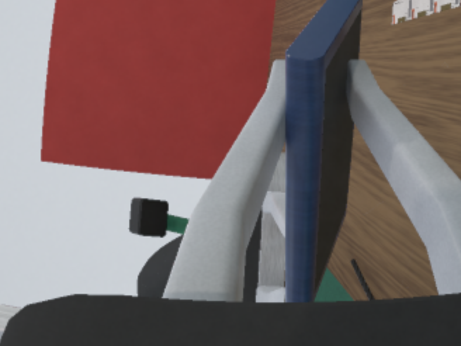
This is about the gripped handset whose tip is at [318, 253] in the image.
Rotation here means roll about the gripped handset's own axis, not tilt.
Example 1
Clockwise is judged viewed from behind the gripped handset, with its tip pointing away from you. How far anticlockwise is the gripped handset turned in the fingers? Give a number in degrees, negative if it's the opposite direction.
-19
